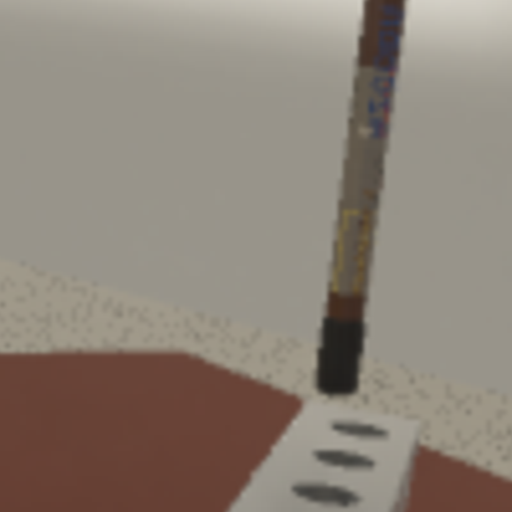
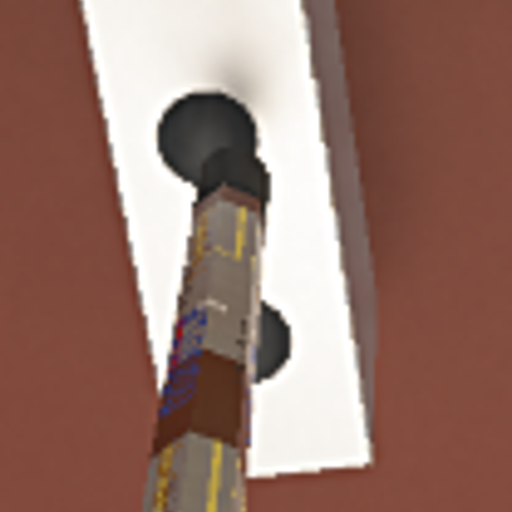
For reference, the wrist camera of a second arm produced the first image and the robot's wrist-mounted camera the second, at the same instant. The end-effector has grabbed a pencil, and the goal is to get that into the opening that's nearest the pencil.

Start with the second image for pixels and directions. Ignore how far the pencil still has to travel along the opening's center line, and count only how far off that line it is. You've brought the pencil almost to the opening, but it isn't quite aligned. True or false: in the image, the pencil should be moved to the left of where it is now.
True

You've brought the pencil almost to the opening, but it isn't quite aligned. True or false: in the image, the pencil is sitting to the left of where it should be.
False

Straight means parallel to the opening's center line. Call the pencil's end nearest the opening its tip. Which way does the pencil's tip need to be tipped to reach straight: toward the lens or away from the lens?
Toward the lens, by 4°.

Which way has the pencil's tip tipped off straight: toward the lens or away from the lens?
Away from the lens, by 4°.

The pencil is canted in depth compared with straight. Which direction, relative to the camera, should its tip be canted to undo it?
Toward the camera
